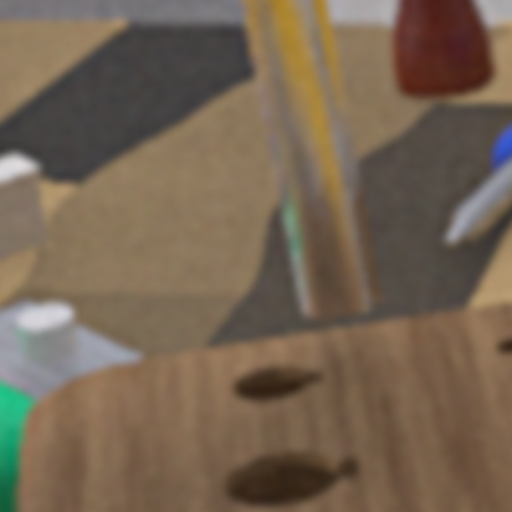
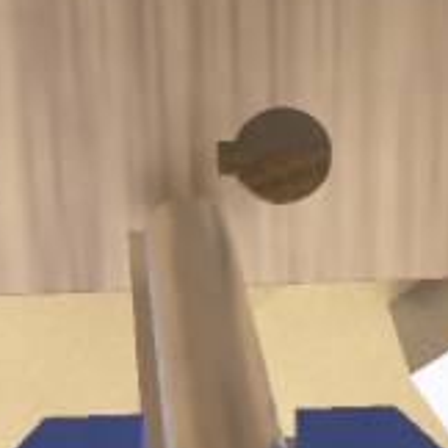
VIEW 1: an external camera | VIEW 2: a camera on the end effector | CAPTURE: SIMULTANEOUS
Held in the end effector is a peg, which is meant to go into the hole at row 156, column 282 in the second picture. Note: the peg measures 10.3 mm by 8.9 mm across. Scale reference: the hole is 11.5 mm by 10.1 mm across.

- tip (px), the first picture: [337, 306]
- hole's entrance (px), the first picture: [271, 383]
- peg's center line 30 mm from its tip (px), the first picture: [295, 91]
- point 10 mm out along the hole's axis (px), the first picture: [260, 312]
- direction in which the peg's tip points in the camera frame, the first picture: [0.15, 0.91, 0.38]
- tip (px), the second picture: [187, 238]
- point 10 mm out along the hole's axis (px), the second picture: [288, 187]
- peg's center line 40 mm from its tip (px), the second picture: [216, 406]
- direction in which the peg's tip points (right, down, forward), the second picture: [-0.05, -0.40, 0.92]
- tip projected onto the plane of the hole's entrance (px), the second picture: [186, 216]
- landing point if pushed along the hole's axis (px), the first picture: [343, 352]
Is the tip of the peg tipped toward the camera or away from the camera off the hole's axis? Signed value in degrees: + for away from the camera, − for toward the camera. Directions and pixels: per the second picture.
0
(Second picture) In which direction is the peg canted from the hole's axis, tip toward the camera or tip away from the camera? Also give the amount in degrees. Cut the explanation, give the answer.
0 deg
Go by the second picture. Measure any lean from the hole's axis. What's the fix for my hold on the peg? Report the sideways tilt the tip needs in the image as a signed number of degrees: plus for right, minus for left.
2°
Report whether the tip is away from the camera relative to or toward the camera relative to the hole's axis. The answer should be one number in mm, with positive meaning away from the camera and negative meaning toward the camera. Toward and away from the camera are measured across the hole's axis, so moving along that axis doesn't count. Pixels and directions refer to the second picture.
+5
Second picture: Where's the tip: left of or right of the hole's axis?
left
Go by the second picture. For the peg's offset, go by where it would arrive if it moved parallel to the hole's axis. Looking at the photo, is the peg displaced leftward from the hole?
Yes
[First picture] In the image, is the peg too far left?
No
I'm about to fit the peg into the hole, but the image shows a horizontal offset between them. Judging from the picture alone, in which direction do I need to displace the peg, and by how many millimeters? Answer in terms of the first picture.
Left, 10 mm.
